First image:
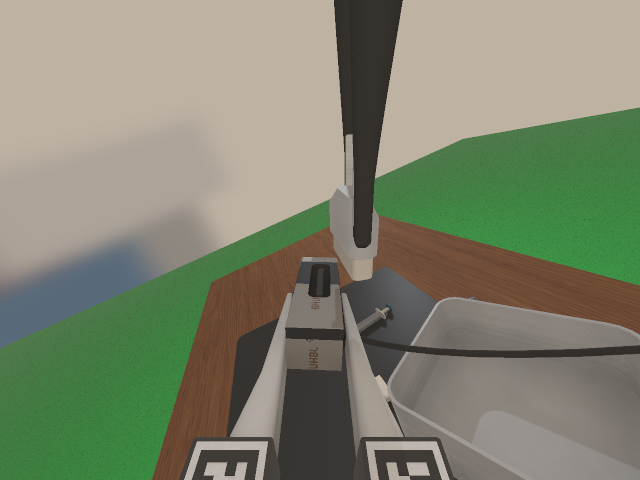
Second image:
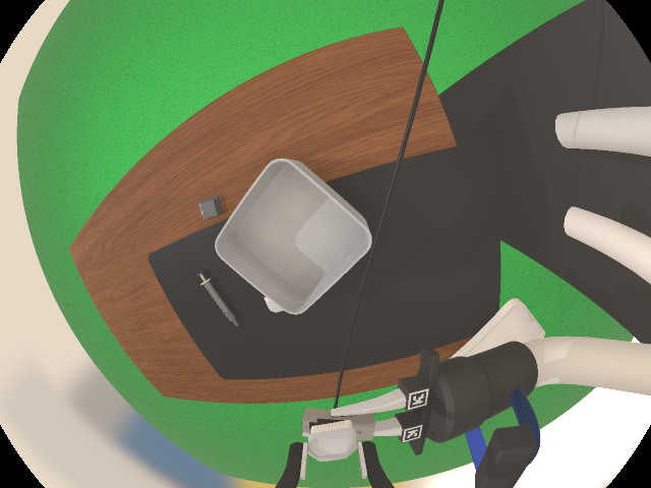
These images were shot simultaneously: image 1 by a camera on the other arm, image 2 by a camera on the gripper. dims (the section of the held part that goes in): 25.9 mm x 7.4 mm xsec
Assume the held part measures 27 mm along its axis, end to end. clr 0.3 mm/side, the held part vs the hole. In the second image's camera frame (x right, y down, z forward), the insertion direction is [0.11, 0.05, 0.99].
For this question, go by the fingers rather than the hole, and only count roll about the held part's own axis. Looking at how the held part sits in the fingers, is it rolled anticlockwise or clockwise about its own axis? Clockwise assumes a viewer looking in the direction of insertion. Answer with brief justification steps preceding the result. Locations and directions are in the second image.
Across its leading end, its midline runs from [311, 429] to [351, 422]
Square in the fingers, that would run from [311, 426] to [352, 425]
So it's rolled about 14° anticlockwise
Answer: anticlockwise
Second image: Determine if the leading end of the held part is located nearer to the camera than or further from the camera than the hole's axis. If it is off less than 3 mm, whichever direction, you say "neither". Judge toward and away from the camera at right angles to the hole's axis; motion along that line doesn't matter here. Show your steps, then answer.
The second image: leading end at [331, 426], hole at [331, 430]
The first image: leading end at [351, 261], hole at [320, 278]
Let g be the gap along the axis, d the offset away from the second image's camera, and s the offset to the right in the second image
s ≈ -0.5 mm
In the second image it looks -2.9 mm out along the axis: 0.69 g + 0.73 d = -2.9
In the first image it looks 11.6 mm across the axis (right is positive): -0.99 d - 0.1 s = 11.6
Solving: g = 8.1 mm, d = -11.7 mm
Answer: nearer
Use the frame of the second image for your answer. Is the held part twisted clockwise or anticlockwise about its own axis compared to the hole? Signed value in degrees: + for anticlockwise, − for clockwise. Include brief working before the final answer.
Across its leading end, its midline runs from [311, 429] to [351, 422]
Matched to the hole, that would run from [311, 426] to [352, 425]
So it's rolled about 14° anticlockwise
Answer: 14
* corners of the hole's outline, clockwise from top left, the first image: [312, 263], [330, 264], [330, 297], [307, 297]
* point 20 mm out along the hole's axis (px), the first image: [320, 230]
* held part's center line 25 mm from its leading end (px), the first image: [351, 197]
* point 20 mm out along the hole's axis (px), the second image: [328, 450]
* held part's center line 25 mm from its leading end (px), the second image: [332, 454]
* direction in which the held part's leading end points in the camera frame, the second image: [0.00, 0.00, 1.00]
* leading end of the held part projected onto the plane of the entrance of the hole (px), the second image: [332, 419]
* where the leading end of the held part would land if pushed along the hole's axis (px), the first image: [349, 280]
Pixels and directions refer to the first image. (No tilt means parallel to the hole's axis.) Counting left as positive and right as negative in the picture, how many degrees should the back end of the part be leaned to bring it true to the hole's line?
-3°
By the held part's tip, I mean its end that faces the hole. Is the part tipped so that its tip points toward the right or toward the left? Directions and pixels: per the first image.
Its tip points toward the right.
